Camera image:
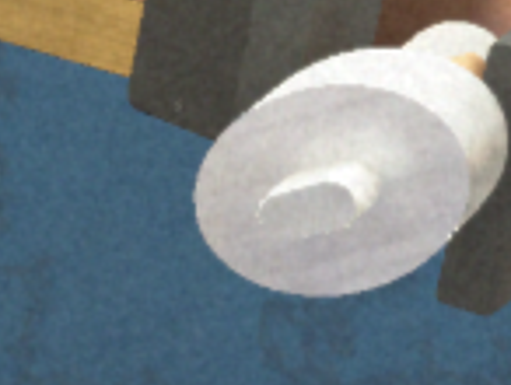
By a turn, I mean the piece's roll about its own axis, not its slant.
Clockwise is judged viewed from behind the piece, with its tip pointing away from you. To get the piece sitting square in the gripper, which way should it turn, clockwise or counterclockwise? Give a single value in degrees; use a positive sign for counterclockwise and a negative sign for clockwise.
32
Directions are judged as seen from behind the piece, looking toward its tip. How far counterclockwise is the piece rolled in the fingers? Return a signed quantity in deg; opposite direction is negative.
-32
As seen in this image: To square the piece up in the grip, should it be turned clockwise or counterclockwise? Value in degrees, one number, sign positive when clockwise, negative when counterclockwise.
32
